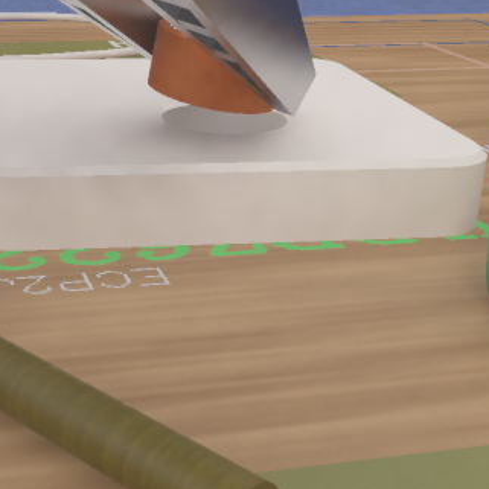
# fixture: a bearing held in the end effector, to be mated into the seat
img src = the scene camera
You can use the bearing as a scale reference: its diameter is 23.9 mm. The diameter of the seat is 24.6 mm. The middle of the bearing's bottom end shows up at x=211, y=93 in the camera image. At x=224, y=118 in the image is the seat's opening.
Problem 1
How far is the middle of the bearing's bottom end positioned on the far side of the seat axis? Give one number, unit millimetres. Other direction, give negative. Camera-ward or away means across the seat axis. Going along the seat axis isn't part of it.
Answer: -10
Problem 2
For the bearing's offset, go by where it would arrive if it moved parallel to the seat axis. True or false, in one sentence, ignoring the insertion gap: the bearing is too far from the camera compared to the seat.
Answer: False, it is not too far from the camera.
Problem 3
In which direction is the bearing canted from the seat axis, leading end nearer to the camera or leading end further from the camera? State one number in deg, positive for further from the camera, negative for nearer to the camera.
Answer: 1
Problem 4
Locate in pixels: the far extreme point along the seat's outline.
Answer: x=224, y=104
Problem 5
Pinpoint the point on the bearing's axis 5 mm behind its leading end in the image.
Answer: x=216, y=66
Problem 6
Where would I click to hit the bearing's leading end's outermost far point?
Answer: x=212, y=78
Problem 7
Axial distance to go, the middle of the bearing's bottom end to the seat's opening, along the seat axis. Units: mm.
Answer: 7 mm
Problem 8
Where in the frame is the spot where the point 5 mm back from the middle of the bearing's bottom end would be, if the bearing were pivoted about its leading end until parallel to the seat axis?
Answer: x=212, y=66
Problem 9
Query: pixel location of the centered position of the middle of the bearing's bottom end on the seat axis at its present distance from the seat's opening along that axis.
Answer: x=226, y=82
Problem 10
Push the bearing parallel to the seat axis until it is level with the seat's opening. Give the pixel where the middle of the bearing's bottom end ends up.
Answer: x=209, y=130
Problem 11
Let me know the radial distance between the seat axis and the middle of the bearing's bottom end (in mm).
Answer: 11 mm
